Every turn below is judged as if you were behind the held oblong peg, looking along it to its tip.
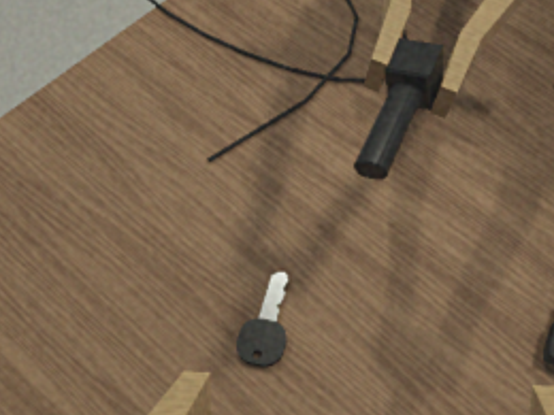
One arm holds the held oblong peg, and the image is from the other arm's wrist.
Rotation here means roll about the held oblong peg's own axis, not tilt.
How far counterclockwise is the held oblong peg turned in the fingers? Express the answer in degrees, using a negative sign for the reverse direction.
-18
